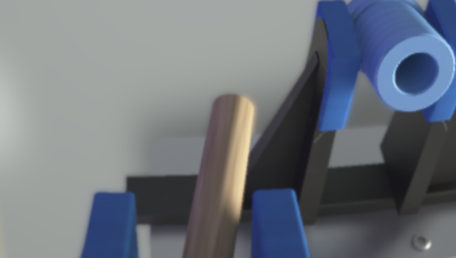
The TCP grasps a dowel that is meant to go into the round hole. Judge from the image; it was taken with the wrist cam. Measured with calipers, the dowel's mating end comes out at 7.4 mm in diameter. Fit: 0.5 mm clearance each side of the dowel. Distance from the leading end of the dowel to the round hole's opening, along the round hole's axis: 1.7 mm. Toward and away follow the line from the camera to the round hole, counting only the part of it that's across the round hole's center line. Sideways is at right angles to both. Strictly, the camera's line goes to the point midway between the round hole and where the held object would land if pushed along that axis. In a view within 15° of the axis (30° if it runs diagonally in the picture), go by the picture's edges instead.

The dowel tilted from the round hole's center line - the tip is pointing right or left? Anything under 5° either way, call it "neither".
right

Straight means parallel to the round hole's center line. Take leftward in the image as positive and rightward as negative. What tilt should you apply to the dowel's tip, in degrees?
18°

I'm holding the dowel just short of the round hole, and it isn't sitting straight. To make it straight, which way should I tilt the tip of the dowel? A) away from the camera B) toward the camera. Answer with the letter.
A

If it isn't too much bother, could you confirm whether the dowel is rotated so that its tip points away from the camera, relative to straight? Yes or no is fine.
No
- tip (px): (232, 108)
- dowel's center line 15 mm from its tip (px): (221, 176)
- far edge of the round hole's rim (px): (423, 91)
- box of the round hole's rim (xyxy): [394, 53, 437, 94]
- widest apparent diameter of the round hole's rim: 46 px
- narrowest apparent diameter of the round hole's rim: 37 px
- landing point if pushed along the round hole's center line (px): (232, 103)
